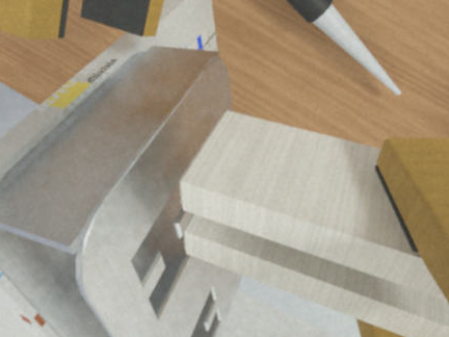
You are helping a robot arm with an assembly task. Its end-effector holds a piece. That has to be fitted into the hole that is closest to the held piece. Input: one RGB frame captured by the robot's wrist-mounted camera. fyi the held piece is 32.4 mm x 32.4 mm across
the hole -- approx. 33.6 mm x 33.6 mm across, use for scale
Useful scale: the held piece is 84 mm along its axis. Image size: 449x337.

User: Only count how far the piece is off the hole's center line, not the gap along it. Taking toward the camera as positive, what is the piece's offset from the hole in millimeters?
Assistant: 10.8 mm

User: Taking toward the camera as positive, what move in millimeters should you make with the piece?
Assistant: -10.8 mm

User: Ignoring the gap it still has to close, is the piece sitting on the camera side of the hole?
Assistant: Yes

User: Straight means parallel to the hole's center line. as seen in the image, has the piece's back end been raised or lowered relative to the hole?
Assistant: it's been lowered.

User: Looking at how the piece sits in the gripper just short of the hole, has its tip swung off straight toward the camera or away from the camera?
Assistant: Its tip has swung 5.5° toward the camera.

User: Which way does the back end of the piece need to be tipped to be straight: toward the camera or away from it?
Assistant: The back end needs to be tipped toward the camera.

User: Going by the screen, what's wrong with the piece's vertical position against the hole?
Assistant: It's high

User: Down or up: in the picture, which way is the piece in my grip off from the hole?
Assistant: up

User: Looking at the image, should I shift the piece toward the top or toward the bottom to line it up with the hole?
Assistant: Shift it toward the bottom of the image.
